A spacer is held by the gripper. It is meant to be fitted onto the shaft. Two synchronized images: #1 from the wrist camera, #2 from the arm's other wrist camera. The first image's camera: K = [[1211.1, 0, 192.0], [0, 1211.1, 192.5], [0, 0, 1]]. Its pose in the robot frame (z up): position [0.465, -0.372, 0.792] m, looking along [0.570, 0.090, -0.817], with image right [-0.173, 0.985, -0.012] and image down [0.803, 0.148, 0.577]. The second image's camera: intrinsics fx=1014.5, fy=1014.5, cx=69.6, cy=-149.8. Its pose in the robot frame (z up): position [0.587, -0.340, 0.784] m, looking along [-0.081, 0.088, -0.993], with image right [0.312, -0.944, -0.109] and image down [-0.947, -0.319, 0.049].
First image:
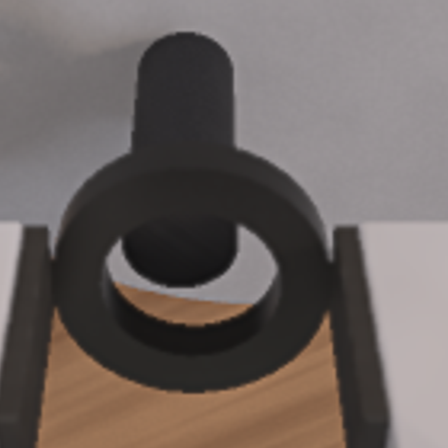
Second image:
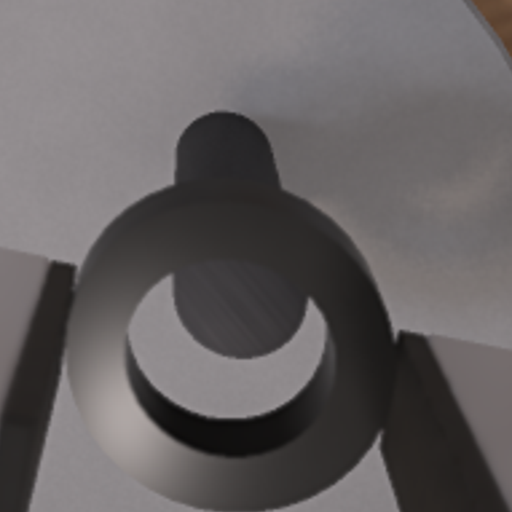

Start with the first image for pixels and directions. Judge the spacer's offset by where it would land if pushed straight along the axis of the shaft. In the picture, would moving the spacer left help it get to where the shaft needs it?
Yes

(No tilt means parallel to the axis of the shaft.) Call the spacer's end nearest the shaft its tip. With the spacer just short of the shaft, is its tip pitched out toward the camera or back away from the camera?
Back away from the camera

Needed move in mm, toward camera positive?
-1.4 mm
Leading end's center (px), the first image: (192, 256)
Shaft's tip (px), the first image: (180, 243)
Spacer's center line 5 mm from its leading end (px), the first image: (190, 285)
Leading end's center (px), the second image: (225, 325)
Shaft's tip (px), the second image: (240, 293)
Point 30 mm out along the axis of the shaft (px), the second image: (266, 511)
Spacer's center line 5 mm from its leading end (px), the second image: (228, 357)
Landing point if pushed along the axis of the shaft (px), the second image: (223, 304)
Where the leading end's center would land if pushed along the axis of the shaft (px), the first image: (192, 233)
